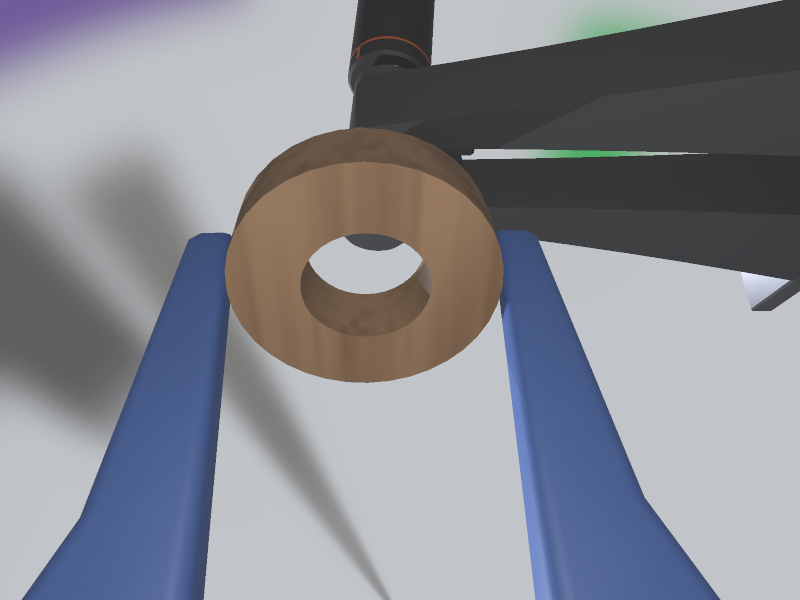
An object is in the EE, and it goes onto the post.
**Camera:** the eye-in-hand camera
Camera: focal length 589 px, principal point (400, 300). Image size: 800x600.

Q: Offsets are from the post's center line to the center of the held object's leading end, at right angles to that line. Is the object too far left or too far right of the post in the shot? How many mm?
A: Left, 1.2 mm
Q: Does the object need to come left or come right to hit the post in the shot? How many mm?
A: Right, 1.2 mm
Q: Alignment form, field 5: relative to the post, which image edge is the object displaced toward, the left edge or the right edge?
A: Left edge
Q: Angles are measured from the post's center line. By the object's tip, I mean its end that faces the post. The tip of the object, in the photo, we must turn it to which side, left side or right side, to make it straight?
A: right
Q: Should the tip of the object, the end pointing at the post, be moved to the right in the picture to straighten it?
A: Yes
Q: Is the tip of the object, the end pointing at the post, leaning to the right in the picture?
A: No
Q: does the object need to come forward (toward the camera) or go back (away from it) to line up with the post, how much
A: back, 12.3 mm
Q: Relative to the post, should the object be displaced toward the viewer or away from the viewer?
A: Away from the viewer
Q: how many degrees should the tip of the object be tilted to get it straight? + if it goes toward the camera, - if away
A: +26.3°
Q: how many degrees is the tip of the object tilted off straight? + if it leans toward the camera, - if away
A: -26.3°
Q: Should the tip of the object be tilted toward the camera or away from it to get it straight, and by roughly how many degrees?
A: Toward the camera, 26.3°
